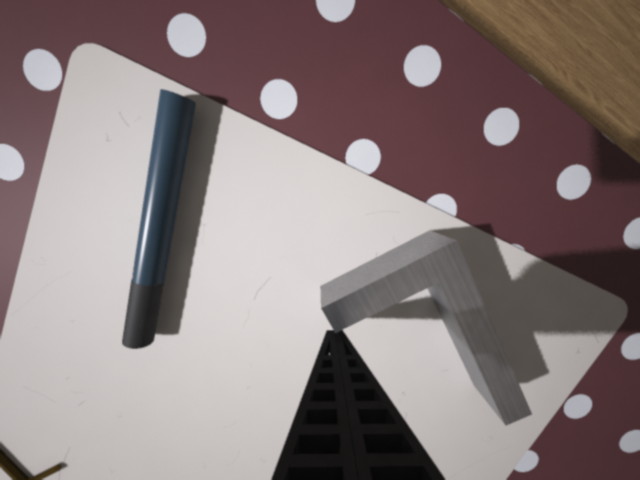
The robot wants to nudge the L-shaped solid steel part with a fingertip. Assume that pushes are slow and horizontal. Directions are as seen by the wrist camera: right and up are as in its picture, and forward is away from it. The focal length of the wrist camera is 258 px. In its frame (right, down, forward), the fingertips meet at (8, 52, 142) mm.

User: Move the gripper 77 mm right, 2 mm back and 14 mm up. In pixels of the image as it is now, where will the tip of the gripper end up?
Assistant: (475, 311)

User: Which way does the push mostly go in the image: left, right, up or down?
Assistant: right

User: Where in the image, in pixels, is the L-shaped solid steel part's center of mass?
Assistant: (435, 311)

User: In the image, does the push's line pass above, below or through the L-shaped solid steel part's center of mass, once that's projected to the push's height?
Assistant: Through it

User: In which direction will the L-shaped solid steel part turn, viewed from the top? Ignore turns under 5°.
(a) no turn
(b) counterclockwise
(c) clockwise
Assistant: a

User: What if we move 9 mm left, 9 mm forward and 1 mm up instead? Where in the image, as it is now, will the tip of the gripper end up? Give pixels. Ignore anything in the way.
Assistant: (318, 328)

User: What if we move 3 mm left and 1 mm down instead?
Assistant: (330, 337)

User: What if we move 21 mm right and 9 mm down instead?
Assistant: (371, 351)

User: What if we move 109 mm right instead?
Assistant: (532, 334)

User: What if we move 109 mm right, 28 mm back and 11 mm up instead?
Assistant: (583, 333)
